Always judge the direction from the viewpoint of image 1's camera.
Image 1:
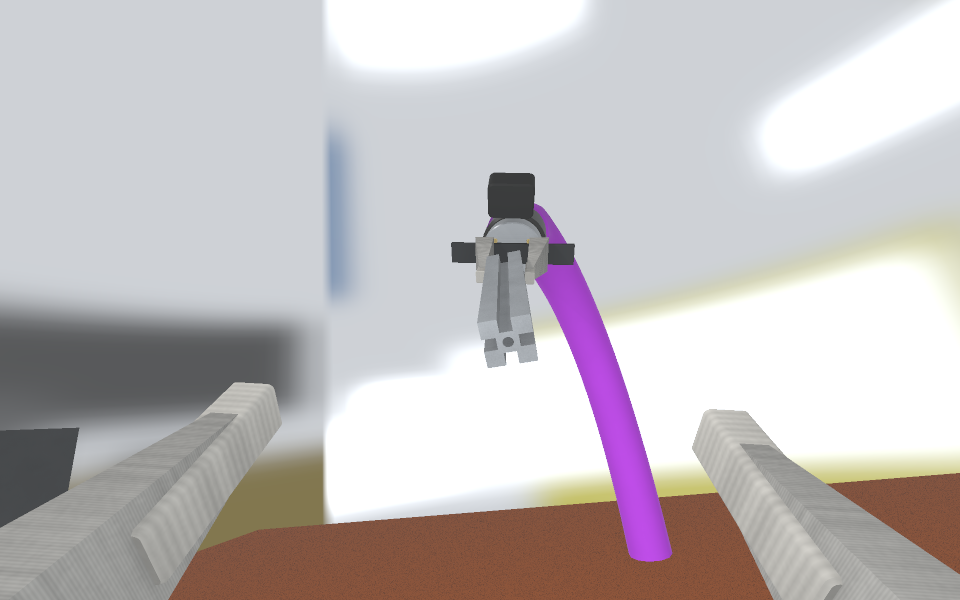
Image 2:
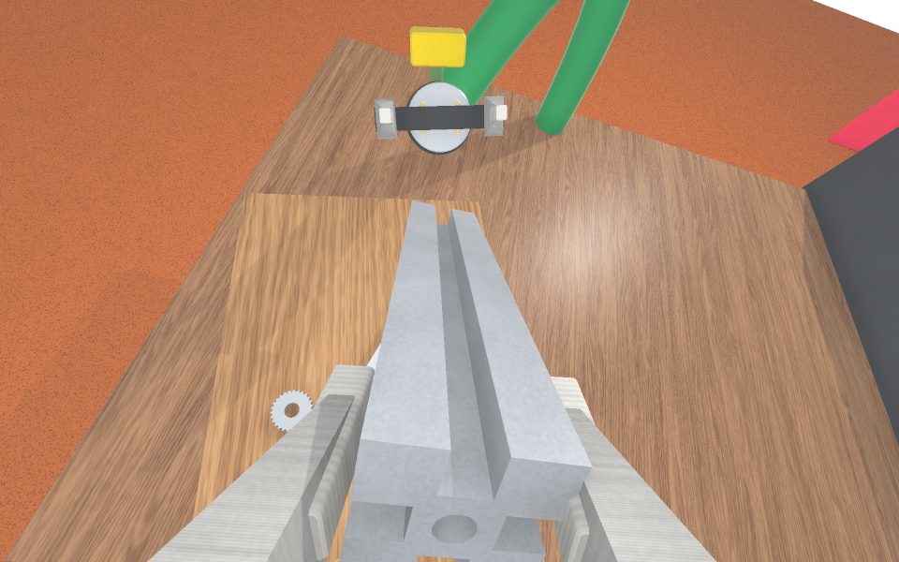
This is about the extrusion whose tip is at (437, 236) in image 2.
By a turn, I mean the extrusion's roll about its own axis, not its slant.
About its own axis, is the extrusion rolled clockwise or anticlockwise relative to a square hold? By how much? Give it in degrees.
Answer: anticlockwise, 11 degrees
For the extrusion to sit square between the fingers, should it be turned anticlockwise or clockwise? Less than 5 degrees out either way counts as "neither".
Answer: clockwise
